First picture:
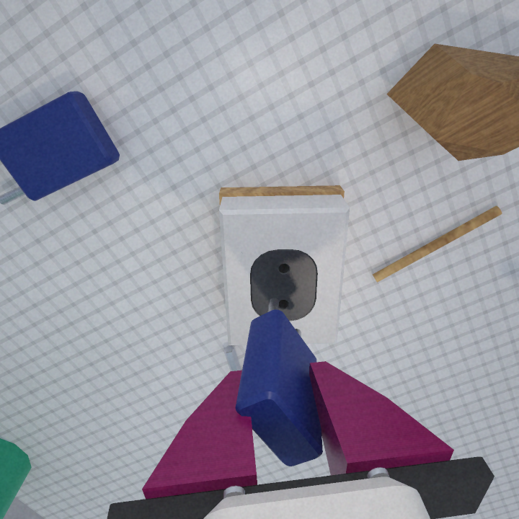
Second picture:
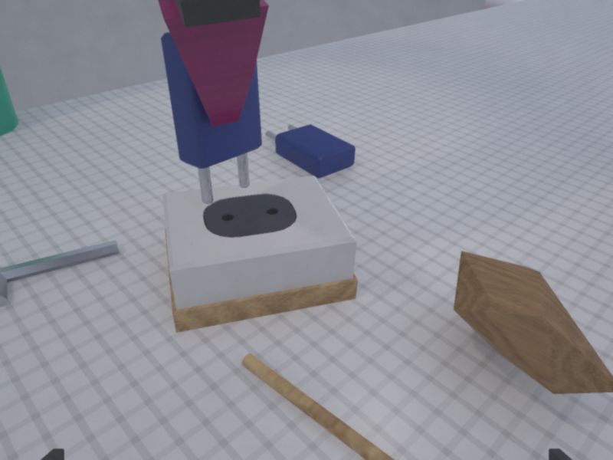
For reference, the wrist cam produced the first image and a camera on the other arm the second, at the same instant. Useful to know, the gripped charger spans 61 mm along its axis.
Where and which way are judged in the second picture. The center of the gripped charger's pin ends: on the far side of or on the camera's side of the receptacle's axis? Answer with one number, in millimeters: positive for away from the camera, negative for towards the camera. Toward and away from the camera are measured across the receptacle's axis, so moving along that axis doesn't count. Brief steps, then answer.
The second picture: tip at (226, 193), receptacle at (249, 214)
The first picture: tip at (285, 317), receptacle at (283, 287)
Let g be the gap along the axis, d the offset away from the second picture's camera, and s the offset to the right in the second picture
s ≈ -8.8 mm
In the second picture it looks 8.5 mm out along the axis: 0.84 g + 0.54 d + 0.01 s = 8.5
In the first picture it looks -0.9 mm across the axis (right is positive): -0.97 d + 0.26 s = -0.9
Solving: g = 11.1 mm, d = -1.4 mm
=> -1.4

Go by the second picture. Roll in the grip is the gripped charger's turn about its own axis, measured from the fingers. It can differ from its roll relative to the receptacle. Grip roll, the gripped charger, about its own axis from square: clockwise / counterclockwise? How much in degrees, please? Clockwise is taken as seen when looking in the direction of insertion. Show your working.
Across its tip, its midline runs from (203, 203) to (248, 184)
Square in the fingers, that would run from (197, 198) to (255, 189)
So it's rolled about 30° counterclockwise
=> 30° counterclockwise

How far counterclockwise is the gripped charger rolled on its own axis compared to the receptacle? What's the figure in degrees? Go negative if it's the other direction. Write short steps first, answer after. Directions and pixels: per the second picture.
Across its tip, its midline runs from (203, 203) to (248, 184)
Matched to the receptacle, that would run from (197, 197) to (255, 189)
So it's rolled about 32° counterclockwise
=> 32

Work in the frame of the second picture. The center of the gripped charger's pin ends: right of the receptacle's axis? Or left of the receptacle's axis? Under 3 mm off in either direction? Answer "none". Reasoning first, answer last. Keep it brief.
Tip at (226, 193), receptacle at (249, 214)
Gap along the axis ≈ 11.1 mm
Pushed straight in, it lands at (228, 217)
Its miss has a component of 21.4 px left
Scale that way ≈ 2.43 px/mm
Offset = 21.4 / 2.43 = 8.8 mm
=> Left

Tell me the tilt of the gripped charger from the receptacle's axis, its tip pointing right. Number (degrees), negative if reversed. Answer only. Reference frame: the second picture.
1

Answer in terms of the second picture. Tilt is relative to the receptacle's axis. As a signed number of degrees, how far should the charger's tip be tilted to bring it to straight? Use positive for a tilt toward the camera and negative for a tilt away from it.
-5°
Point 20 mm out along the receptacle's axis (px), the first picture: (286, 311)
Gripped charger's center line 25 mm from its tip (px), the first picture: (283, 354)
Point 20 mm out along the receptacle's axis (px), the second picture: (247, 171)
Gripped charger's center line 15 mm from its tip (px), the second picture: (223, 158)
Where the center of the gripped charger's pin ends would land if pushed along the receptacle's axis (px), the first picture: (283, 303)

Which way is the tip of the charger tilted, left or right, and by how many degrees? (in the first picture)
Right, 6 degrees

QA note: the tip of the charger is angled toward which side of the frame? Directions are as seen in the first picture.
Right
